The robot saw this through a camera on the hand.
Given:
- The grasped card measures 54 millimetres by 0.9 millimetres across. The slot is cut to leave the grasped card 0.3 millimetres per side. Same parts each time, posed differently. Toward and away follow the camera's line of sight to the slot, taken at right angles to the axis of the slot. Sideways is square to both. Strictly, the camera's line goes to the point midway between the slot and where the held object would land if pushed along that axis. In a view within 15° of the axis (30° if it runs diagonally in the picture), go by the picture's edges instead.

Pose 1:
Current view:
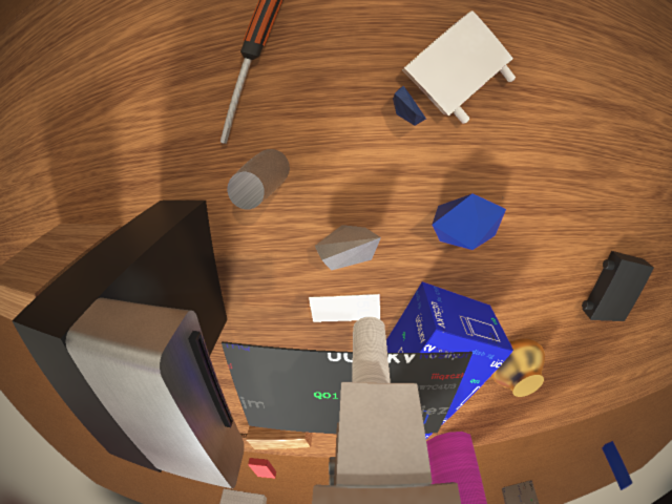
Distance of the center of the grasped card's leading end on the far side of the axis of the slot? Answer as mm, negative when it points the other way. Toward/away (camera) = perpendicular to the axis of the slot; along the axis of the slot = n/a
-0.1
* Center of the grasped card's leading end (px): (236, 390)
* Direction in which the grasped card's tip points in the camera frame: [-1.00, -0.04, -0.02]

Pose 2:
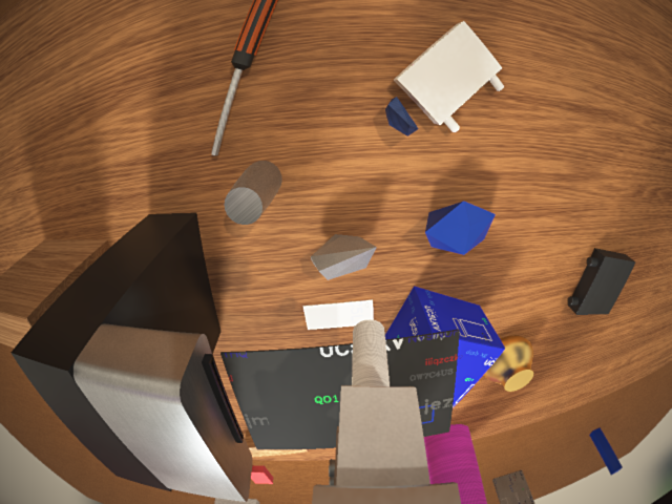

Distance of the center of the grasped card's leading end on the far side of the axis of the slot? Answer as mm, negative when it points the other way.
0.0
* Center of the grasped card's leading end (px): (239, 407)
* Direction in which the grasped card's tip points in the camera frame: [-0.99, 0.10, -0.03]

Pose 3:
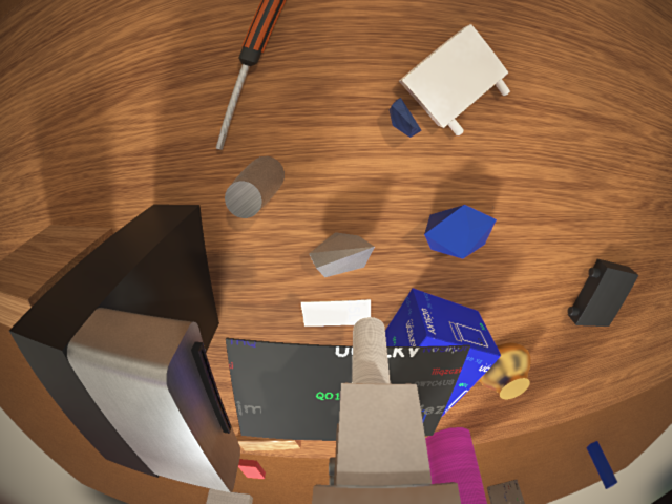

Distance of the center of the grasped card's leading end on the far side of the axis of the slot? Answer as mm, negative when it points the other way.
-9.5
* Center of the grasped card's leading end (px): (233, 393)
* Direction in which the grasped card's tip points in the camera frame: [-0.99, -0.07, -0.14]

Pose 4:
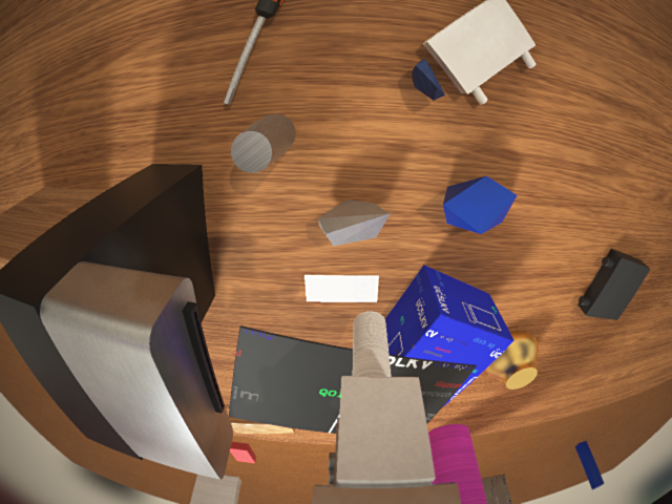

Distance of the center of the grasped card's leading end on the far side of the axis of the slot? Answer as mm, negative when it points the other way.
1.6
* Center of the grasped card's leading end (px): (232, 379)
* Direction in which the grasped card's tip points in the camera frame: [-0.94, -0.24, -0.24]

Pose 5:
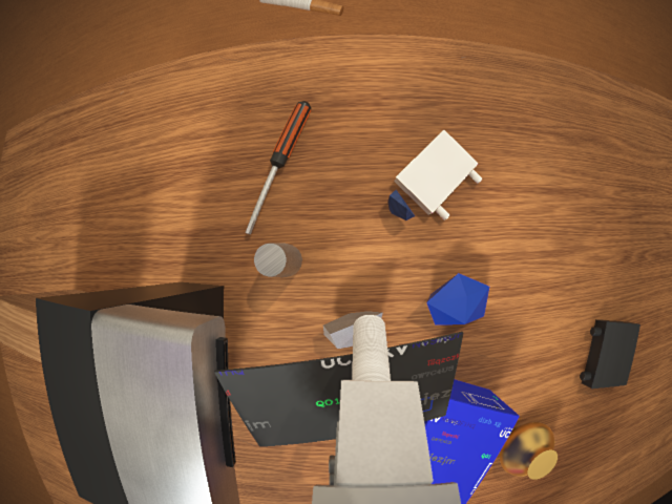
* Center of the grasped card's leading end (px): (239, 415)
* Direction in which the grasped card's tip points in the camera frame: [-0.98, 0.14, -0.10]

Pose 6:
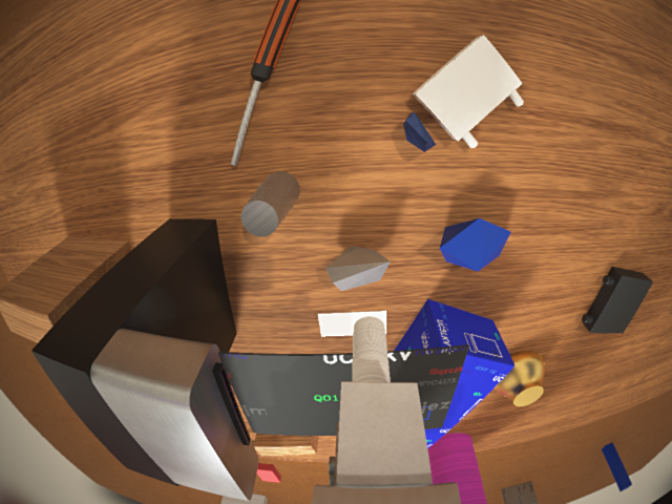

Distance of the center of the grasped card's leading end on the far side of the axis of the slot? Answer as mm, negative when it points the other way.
-9.5
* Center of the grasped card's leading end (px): (237, 398)
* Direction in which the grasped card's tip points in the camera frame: [-1.00, 0.03, -0.02]

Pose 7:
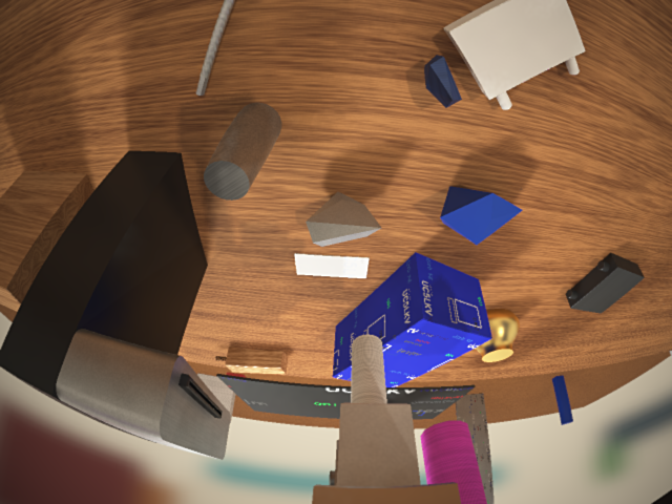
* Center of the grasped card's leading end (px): (238, 395)
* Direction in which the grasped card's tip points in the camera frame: [-1.00, -0.05, -0.01]

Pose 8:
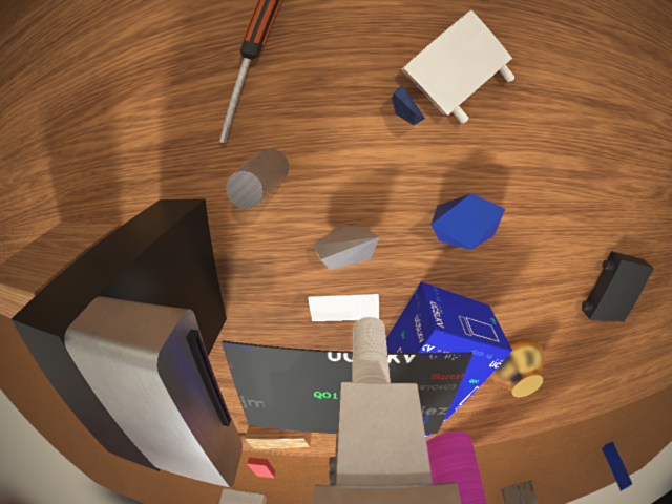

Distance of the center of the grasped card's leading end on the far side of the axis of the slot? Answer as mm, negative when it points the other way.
0.0
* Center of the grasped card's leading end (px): (236, 389)
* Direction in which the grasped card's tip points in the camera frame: [-1.00, -0.05, -0.01]
